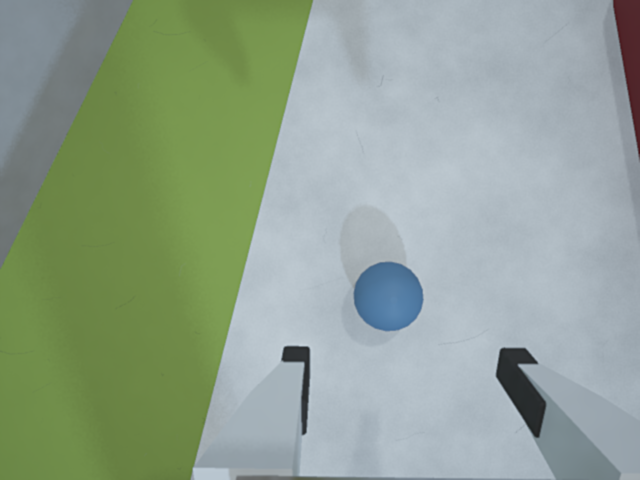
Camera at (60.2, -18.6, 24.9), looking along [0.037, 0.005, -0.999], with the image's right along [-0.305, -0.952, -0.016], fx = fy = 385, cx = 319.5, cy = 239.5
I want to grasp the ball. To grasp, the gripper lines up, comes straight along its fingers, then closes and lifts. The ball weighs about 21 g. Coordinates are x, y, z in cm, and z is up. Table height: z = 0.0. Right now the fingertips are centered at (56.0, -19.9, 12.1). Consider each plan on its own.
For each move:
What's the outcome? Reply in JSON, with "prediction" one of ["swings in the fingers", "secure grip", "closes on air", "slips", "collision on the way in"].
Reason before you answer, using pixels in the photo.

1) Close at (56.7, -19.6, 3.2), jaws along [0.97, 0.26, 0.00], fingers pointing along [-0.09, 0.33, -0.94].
Open fingertips: (332, 261) and (391, 353)
Their height above the table: 3.2 cm
Way in: clear.
The fingers overlap it by 0.8 cm from their tips.
They meet a corner or a slope.
That's too steep for friction to hold.
Answer: {"prediction": "slips"}

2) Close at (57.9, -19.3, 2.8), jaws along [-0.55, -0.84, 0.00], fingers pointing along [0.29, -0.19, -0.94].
Open fingertips: (299, 272) and (402, 301)
Their height above the table: 2.8 cm
Way in: a finger hits the ball at (403, 316).
Answer: {"prediction": "collision on the way in"}
